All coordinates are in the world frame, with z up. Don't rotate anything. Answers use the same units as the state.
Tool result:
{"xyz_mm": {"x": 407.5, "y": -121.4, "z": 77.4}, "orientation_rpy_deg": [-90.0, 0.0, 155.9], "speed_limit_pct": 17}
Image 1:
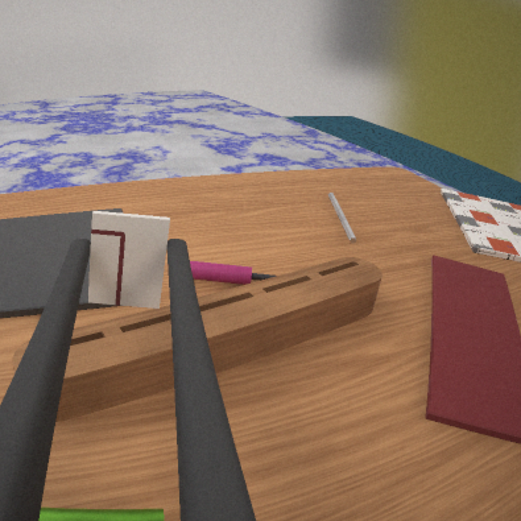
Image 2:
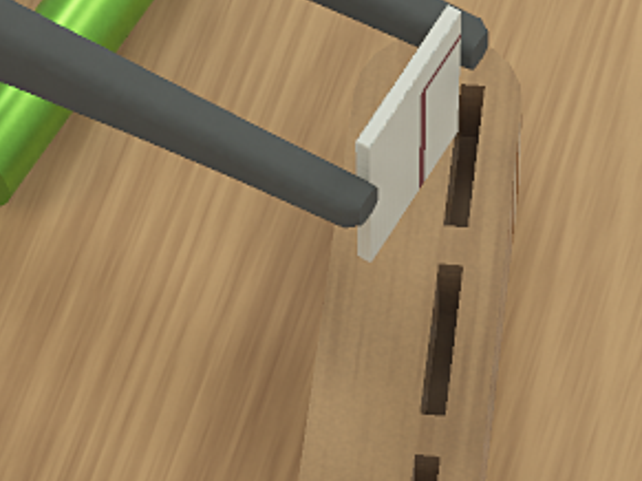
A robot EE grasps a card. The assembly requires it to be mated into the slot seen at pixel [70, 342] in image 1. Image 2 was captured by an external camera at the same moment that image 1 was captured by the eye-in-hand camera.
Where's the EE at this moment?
{"x": 407.5, "y": -121.4, "z": 77.4}
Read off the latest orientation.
[-90.0, 0.0, 155.9]
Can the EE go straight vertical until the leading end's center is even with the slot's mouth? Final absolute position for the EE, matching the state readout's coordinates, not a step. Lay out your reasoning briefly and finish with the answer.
Now at {"x": 407.5, "y": -121.4, "z": 77.4}
Move by {"x": 0.0, "y": 0.0, "z": -15.3}
x: 407.5 + 0.0 = 407.5
y: -121.4 + 0.0 = -121.4
z: 77.4 - 15.3 = 62.1
Answer: {"x": 407.5, "y": -121.4, "z": 62.1}
